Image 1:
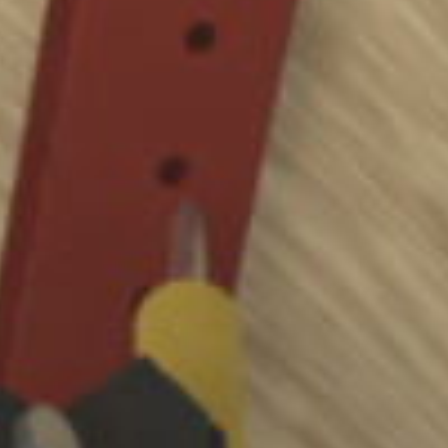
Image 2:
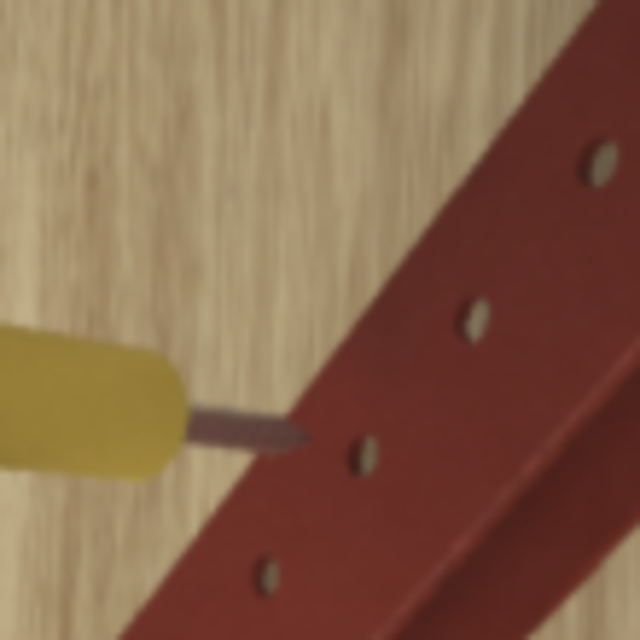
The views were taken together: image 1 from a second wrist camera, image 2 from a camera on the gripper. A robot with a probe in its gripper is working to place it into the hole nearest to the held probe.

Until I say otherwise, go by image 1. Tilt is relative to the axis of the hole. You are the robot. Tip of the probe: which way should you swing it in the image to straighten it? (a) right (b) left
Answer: b
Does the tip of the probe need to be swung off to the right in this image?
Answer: No.
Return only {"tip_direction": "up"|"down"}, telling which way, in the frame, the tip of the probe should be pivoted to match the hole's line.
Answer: {"tip_direction": "down"}
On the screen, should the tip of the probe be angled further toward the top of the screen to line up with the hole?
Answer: No
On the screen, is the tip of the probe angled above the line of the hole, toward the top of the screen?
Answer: Yes
